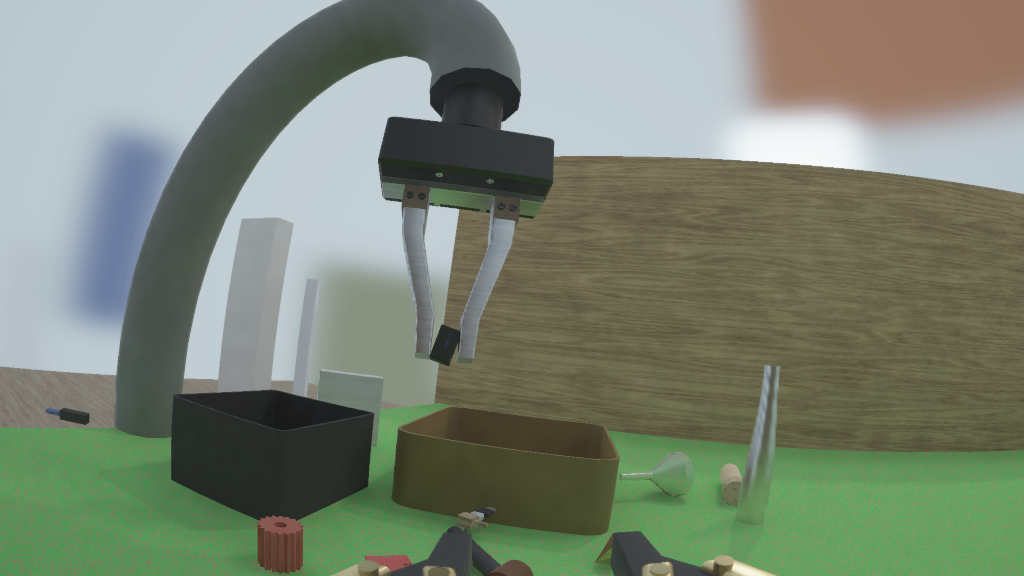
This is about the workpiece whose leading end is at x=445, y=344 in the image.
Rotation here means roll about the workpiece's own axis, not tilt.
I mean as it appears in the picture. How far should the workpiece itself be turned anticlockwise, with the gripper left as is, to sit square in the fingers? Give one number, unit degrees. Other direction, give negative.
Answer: +15
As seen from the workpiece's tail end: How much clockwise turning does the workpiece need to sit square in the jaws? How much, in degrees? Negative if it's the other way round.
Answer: +15
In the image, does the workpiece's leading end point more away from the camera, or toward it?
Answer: Toward
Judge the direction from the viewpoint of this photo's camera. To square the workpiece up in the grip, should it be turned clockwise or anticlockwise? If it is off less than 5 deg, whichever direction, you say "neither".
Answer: Anticlockwise
